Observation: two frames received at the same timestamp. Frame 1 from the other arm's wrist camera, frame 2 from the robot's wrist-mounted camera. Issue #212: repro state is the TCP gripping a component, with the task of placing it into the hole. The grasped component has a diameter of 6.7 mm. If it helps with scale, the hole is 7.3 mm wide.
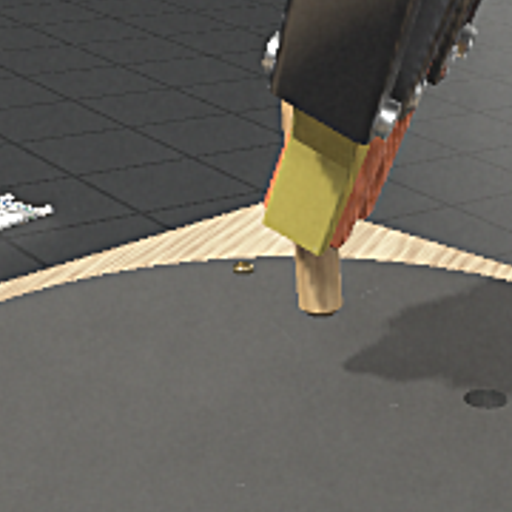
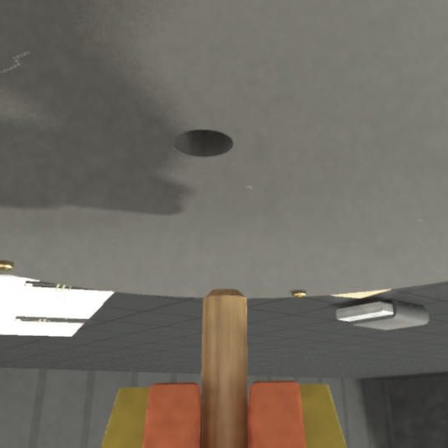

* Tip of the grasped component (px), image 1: (321, 312)
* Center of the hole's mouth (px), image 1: (485, 398)
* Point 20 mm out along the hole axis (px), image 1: (492, 275)
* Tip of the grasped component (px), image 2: (224, 291)
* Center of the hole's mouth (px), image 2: (203, 143)
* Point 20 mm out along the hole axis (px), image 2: (199, 313)
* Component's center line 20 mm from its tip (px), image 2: (224, 437)
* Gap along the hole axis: 12.3 mm
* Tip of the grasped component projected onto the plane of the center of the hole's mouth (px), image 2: (225, 215)
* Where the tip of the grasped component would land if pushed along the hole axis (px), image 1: (324, 386)
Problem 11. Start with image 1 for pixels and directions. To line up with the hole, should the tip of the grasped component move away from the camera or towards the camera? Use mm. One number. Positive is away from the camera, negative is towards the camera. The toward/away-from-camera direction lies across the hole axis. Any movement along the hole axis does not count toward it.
-2.7
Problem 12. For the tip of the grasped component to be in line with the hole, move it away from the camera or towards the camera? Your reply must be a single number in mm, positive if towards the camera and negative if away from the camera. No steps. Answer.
2.7
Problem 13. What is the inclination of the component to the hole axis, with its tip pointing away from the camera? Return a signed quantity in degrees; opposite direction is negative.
-1
